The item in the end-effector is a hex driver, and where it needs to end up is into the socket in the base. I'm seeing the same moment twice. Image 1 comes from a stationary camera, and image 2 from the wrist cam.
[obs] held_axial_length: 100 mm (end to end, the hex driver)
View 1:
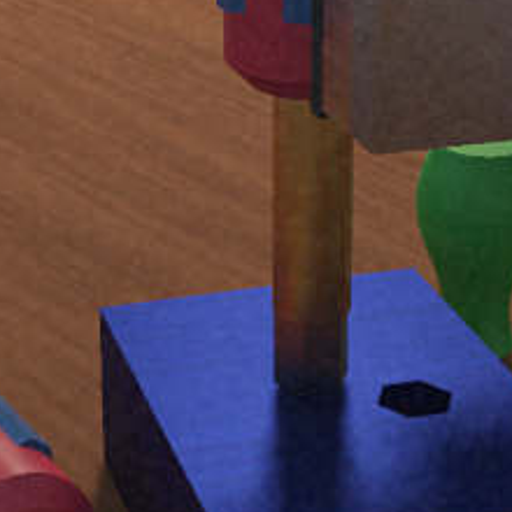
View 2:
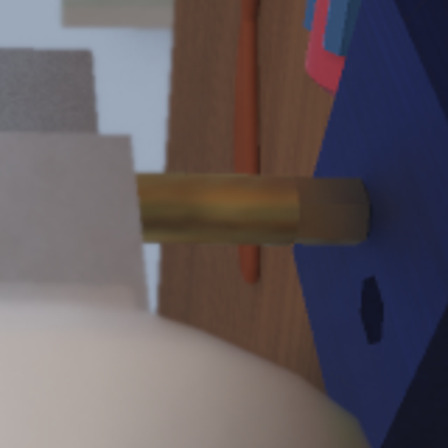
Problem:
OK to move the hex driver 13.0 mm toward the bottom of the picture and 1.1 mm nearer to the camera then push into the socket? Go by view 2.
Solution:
Yes. It's already straight, so go ahead.
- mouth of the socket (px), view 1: (414, 398)
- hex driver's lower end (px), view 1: (310, 381)
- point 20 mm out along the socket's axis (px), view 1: (420, 247)
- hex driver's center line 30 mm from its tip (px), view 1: (313, 152)
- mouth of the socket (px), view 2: (371, 310)
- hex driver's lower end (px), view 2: (362, 212)
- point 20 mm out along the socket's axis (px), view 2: (220, 308)
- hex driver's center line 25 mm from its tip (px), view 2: (178, 208)
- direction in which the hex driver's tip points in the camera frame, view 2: [1.00, 0.02, 0.01]
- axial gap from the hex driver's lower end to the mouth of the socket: 0.3 mm
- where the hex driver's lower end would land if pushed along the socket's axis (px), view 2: (364, 212)
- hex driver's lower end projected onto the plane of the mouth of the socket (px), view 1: (310, 383)
